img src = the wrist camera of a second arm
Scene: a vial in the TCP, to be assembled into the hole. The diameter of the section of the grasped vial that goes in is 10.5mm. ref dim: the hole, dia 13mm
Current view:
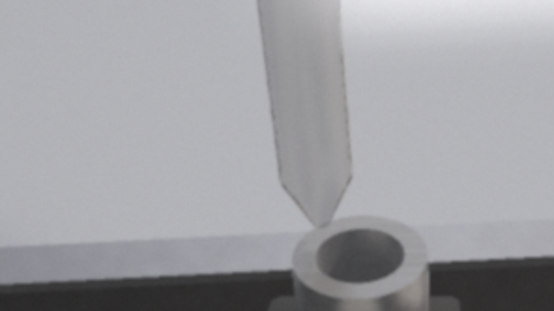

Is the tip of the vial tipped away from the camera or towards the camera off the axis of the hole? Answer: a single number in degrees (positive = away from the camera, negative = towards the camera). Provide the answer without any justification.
8
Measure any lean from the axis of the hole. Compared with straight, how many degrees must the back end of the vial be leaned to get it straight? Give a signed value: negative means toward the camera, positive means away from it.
+8°
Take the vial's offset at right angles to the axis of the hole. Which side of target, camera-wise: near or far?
Far.
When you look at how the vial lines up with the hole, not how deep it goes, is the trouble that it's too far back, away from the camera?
Yes
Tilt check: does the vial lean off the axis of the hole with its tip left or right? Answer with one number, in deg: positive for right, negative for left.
1
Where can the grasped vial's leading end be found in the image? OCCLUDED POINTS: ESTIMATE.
[321, 222]
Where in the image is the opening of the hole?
[360, 255]
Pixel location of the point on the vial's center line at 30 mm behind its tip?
[304, 55]
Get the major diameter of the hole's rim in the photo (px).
89 px
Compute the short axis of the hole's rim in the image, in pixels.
55 px
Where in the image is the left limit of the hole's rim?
[315, 258]
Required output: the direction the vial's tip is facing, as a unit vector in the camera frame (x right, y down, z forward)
[0.01, 0.78, 0.62]
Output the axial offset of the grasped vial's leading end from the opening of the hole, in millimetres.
3.4 mm
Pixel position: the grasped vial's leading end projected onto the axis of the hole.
[359, 236]
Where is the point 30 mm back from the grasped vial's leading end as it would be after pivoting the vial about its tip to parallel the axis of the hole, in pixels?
[308, 39]
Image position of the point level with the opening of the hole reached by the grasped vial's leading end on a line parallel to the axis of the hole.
[322, 240]
